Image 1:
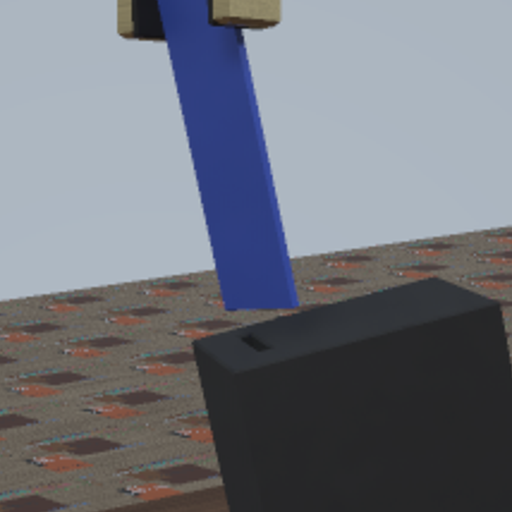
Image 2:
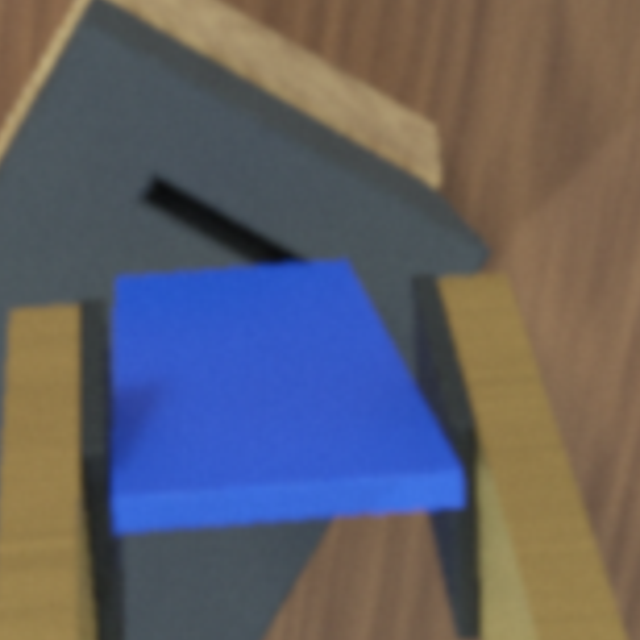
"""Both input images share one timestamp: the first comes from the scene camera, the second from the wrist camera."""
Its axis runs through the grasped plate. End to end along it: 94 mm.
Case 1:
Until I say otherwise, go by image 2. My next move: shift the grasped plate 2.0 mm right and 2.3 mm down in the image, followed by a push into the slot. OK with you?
No. That move goes the wrong way. Twist the grasped plate 34 degrees clockwise, as seen from its rear end. Shift the grasped plate 2.0 mm right and 2.3 mm up in the image. Then slide it straight in.
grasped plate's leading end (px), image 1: x=261, y=308
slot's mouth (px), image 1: x=255, y=341
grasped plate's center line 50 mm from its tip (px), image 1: x=215, y=90
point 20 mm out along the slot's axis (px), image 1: x=236, y=256
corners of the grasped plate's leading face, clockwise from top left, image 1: x=225, y=311, x=231, y=308, x=299, y=306, x=293, y=309
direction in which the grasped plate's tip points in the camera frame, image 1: [0.22, 0.93, 0.28]
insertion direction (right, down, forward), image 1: [0.22, 0.93, 0.28]
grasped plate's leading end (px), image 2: x=231, y=280
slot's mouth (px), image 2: x=250, y=245
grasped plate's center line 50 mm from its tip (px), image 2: x=256, y=374
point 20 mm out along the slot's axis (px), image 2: x=259, y=274
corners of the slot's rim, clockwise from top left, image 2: x=156, y=174, x=357, y=288, x=342, y=314, x=141, y=201
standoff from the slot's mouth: 7.2 mm
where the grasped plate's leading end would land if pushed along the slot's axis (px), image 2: x=229, y=269
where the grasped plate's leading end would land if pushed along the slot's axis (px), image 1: x=268, y=338
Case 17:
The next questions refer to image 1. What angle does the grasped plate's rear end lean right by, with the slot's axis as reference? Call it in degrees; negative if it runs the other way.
0
